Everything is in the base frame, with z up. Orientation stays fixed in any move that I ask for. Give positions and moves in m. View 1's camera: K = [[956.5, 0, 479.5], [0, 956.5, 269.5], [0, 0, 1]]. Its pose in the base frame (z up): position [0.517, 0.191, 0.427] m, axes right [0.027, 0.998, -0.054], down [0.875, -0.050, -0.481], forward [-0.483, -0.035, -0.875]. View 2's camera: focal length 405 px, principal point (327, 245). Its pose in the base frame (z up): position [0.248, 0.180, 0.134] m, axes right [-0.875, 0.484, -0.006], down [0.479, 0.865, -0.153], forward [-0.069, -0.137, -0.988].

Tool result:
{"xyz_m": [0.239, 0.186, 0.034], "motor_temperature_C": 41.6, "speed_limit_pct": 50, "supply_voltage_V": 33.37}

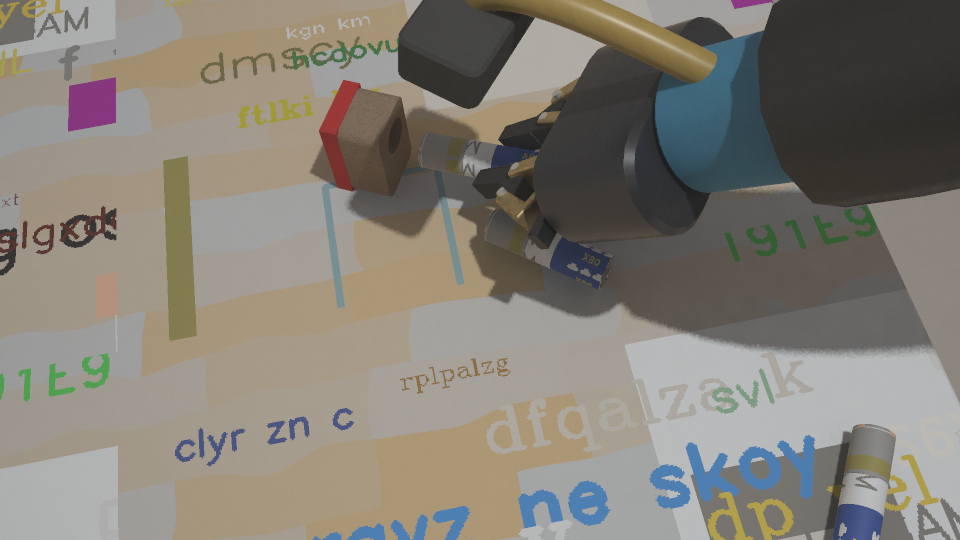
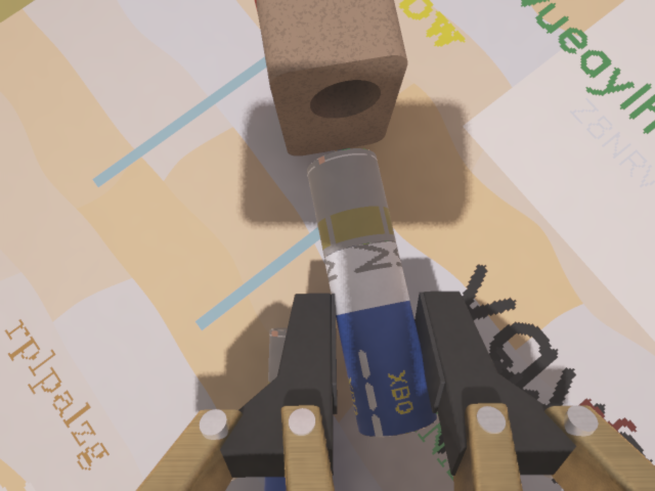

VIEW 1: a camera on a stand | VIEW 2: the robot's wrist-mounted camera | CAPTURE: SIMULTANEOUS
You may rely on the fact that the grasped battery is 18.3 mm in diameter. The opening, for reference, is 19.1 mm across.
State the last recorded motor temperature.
41.6 C
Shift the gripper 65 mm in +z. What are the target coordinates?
[0.239, 0.186, 0.099]
